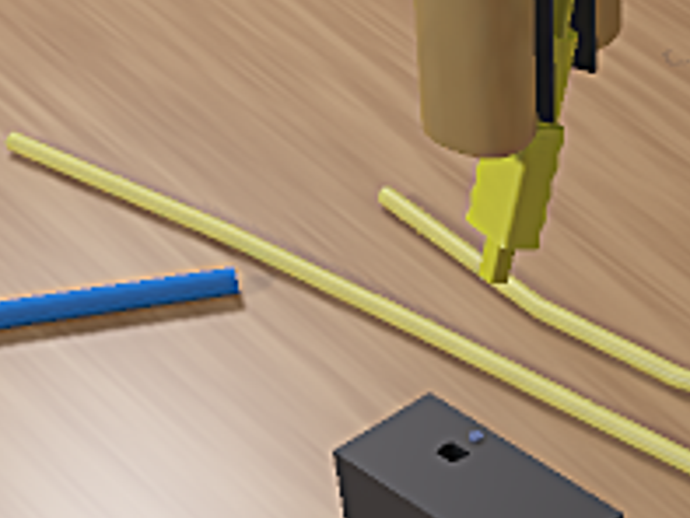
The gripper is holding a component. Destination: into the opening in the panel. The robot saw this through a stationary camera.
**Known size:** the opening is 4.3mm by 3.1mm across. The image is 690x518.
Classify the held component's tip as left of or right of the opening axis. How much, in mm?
Right, 8.2 mm
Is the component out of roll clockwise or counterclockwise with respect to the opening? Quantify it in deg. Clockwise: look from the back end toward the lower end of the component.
Hard to tell from this view: somewhere between 35° clockwise and 12° counterclockwise. A closer look or another angle would help.
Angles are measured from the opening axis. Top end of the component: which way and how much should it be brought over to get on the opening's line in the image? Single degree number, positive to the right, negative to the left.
-19°
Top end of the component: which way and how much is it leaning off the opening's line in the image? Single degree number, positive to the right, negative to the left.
19°
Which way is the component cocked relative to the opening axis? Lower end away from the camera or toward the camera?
Toward
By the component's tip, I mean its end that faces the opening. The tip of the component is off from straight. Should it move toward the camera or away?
away
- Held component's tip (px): [492, 278]
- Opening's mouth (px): [452, 452]
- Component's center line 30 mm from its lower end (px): [541, 60]
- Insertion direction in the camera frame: [0.01, 0.72, 0.70]
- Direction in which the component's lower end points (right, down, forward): [-0.27, 0.86, 0.44]
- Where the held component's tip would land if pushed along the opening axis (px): [512, 448]
